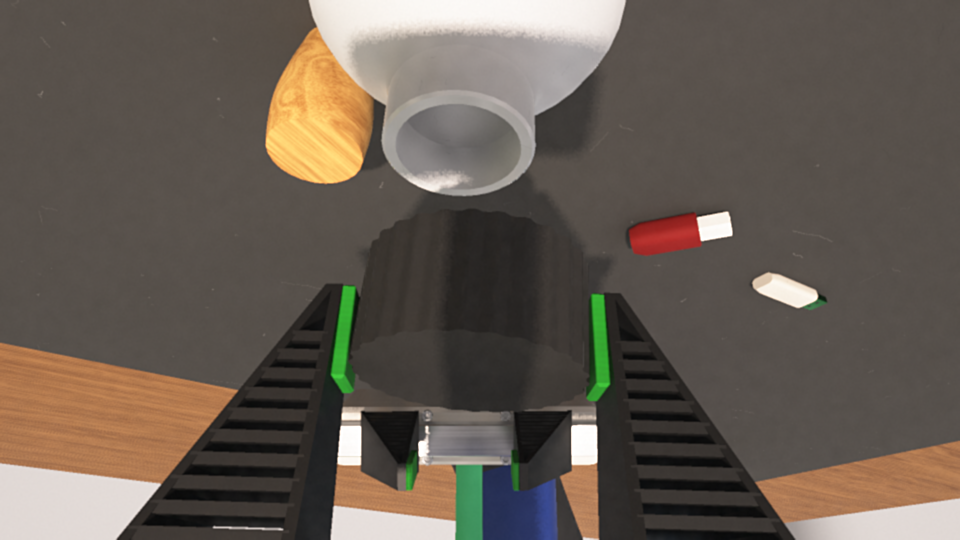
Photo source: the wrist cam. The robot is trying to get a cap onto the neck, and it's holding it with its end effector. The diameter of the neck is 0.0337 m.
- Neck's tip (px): (458, 150)
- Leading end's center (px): (477, 271)
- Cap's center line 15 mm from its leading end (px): (471, 346)
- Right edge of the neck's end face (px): (531, 154)
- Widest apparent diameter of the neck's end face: 147 px
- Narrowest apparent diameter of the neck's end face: 100 px
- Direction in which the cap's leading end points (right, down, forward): [0.07, -0.87, 0.48]
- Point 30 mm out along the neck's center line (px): (451, 267)
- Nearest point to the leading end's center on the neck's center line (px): (451, 281)
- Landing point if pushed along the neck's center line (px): (481, 137)
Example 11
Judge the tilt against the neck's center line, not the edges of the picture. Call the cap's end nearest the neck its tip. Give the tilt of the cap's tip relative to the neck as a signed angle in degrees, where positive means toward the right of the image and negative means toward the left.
+3°
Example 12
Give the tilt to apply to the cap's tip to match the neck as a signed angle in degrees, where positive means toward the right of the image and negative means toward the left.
-3°
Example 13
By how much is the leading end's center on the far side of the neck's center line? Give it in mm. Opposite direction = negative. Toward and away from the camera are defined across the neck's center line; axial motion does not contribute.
-4.4
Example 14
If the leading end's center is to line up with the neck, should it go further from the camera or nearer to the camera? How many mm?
4.4 mm further
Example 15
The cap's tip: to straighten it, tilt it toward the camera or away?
Away, by 2°.
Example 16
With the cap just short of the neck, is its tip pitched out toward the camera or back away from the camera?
Out toward the camera
